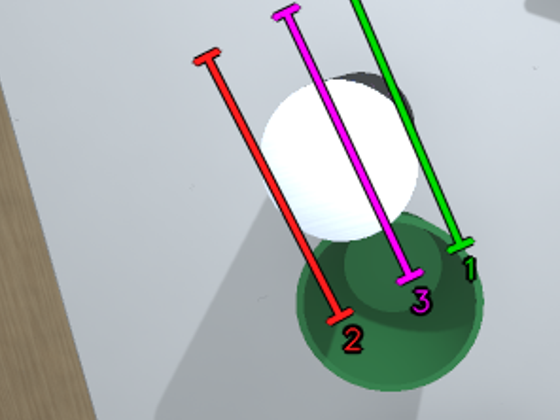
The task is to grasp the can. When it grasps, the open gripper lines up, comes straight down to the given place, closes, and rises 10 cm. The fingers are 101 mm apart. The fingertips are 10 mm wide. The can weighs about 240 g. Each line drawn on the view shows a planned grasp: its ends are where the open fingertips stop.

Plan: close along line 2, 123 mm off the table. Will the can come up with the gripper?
No
